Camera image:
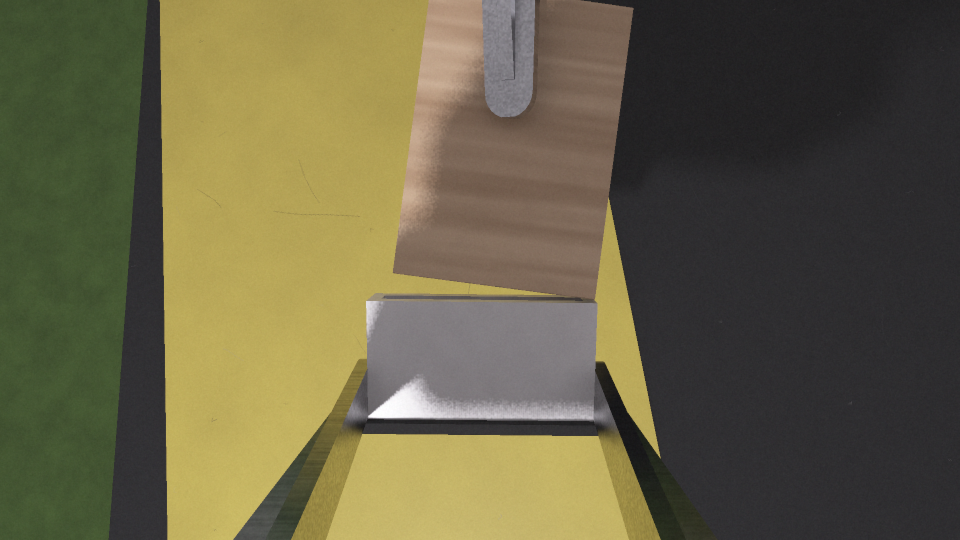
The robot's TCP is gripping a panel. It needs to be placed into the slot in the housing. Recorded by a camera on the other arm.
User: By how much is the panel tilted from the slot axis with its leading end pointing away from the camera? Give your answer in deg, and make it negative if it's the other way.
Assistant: -7
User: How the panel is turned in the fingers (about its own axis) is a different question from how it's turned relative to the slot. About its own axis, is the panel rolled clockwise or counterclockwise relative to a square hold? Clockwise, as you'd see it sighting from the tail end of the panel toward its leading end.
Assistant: counterclockwise
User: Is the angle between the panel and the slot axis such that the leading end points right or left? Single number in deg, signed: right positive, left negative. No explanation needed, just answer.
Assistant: -7
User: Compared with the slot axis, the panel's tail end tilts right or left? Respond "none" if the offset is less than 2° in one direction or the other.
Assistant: right
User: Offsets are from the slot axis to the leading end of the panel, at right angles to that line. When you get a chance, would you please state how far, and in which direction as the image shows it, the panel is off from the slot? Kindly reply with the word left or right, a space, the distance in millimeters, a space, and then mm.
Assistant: right 2.8 mm
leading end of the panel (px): (493, 286)
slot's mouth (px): (482, 298)
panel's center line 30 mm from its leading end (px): (510, 160)
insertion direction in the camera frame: [-0.01, 0.99, 0.12]
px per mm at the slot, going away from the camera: 0.7
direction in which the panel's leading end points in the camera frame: [-0.13, 0.99, 0.00]
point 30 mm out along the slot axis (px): (483, 171)
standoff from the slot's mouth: 3.2 mm
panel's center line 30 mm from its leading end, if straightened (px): (495, 156)
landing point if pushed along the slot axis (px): (493, 299)
